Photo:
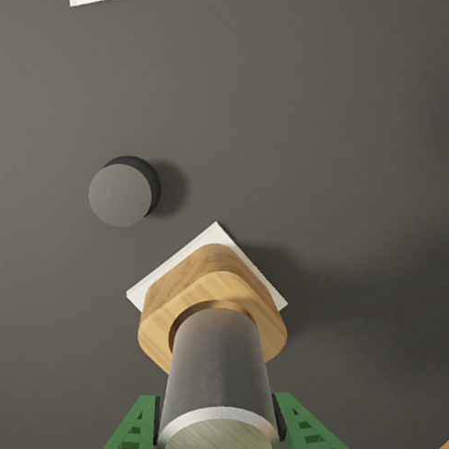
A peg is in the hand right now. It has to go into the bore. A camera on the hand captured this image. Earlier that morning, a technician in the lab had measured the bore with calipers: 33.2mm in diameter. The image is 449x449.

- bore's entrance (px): (213, 339)
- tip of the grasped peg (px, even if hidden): (217, 341)
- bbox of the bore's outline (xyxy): [168, 299, 258, 375]
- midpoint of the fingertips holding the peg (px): (215, 402)
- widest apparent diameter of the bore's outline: 91 px
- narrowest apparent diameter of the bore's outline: 75 px
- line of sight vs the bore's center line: 31°
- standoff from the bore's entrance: 8.9 mm
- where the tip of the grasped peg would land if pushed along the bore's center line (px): (215, 329)

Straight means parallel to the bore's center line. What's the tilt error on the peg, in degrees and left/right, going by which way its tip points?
3° right

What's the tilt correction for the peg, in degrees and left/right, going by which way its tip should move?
3° left

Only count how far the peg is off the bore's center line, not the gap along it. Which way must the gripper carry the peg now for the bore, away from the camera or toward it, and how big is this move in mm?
Away from the camera, 3.9 mm.

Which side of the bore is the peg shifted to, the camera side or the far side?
The camera side, 3.9 mm.

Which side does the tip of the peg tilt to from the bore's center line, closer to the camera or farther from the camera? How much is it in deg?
farther, 1°

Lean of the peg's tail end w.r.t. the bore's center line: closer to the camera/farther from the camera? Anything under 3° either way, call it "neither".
neither

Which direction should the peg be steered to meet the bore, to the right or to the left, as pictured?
It should be steered to the left.

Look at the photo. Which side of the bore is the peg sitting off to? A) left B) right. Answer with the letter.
B
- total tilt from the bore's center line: 4°
